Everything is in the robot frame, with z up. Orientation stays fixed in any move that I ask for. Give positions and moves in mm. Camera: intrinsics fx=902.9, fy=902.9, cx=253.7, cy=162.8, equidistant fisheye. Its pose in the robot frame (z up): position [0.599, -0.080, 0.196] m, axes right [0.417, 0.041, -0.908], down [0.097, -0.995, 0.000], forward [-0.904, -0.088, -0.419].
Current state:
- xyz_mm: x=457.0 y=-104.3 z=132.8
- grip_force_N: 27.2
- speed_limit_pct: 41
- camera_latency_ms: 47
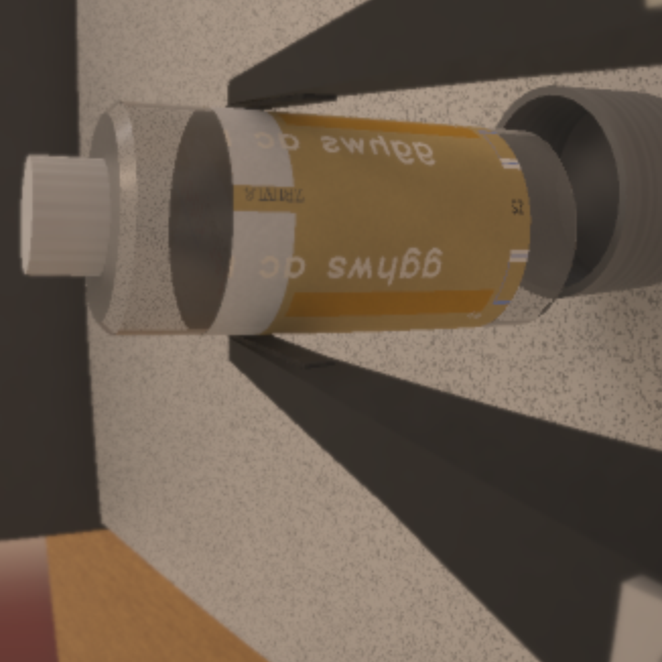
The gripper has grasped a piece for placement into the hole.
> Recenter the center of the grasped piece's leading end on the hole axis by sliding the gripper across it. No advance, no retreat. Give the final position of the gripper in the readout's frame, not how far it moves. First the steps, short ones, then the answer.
Now at x=457.0 y=-104.3 z=132.8
Move by x=-1.2 y=6.8 z=0.0
x: 457.0 - 1.2 = 455.8
y: -104.3 + 6.8 = -97.5
z: 132.8 + 0.0 = 132.8
Answer: x=455.8 y=-97.5 z=132.8

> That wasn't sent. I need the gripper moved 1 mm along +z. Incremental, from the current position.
x=0.0 y=0.0 z=1.0

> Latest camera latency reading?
47 ms
